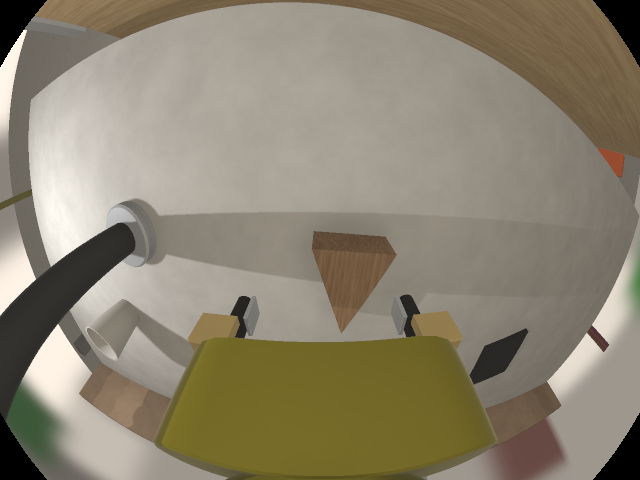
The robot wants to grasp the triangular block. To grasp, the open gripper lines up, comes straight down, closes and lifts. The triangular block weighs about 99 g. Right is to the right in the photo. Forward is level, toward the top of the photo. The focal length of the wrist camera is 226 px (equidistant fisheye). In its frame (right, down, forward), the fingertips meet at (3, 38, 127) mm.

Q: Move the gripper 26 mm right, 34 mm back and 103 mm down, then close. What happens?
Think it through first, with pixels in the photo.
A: Open fingertips: (310, 267) and (385, 266)
Their height above the table: 12 mm
Way in: clear.
The fingers overlap it by 30 mm from their tips.
Width at the pads: 56 mm
Once gripped, the pads press on it about 20° from head-on.
Weight: about 99 g
Center of mass: (348, 272), 1 mm horizontally from the middle of where it's gripped
The pads can hold that.
Answer: It's held firmly, and lifts cleanly.
